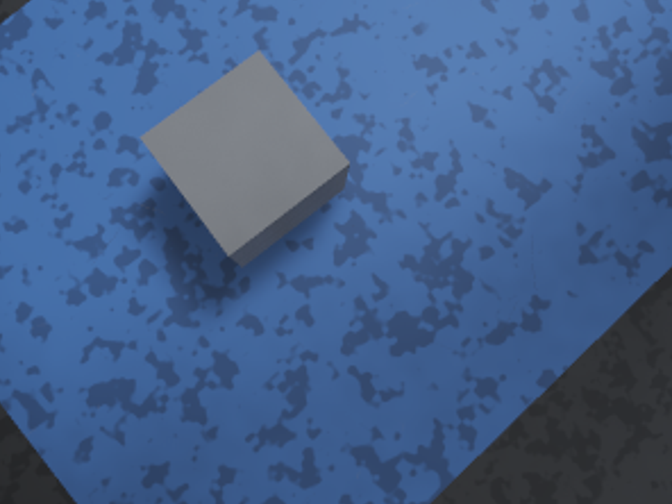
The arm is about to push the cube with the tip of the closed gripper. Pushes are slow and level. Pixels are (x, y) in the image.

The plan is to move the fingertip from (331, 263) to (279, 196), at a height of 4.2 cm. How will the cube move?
It slides along with almost no turn.

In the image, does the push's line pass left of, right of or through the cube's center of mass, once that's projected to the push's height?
Through it

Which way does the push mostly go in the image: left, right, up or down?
up
